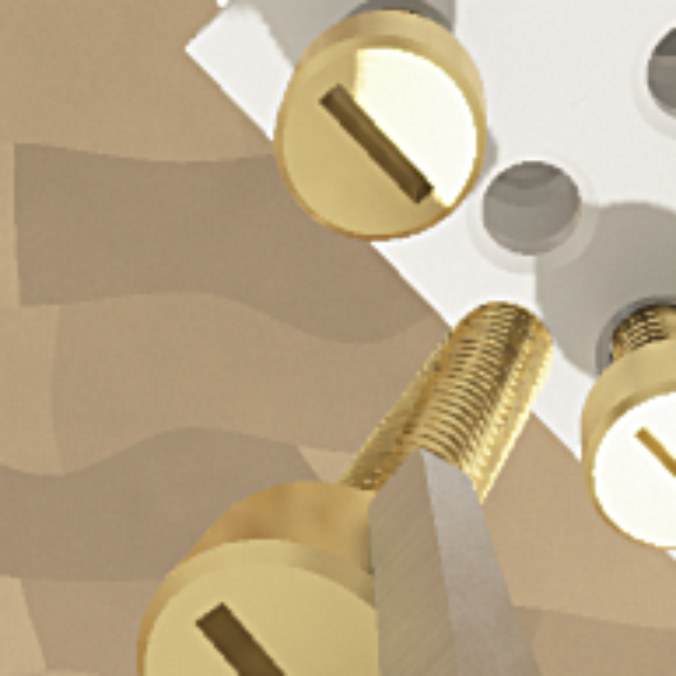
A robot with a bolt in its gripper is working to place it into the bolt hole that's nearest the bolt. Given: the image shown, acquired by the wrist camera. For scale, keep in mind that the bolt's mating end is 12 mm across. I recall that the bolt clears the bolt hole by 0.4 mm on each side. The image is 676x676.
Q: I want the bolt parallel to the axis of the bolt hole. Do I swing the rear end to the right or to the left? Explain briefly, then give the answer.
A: Tip at [502, 349]
50 mm back along its center line: [389, 526]
If it were straight, that would be at [506, 595]
The difference has a component of 112.7 px to the left
At about 11.85 px/mm, that's 112.7 / 11.85 = 9.5 mm
Its rear end leans asin(9.5 / 50) = 11° that way, so its tip points to the right
Final answer: Right
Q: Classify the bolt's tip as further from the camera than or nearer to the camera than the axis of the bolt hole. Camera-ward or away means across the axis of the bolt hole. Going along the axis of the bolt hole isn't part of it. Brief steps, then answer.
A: Tip at [502, 349], bolt hole at [531, 214]
Gap along the axis ≈ 33.1 mm
Pushed straight in, it lands at [500, 242]
Its miss has a component of 26.0 px further from the camera
Scale that way ≈ 7.35 px/mm
Offset = 26.0 / 7.35 = 3.5 mm
Final answer: Further
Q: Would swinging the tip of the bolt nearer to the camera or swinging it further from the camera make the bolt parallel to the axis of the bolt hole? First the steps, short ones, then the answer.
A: Tip at [502, 349]
50 mm back along its center line: [389, 526]
If it were straight, that would be at [506, 595]
The difference has a component of 64.1 px nearer to the camera
At about 9.96 px/mm, that's 64.1 / 9.96 = 6.4 mm
Its rear end leans asin(6.4 / 50) = 7° that way, so its tip points further from the camera
Final answer: Nearer
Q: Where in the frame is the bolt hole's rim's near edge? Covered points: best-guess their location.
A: [529, 165]
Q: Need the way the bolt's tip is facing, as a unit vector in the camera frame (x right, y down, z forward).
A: [0.35, -0.38, 0.86]
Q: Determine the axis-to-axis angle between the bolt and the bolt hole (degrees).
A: 13°
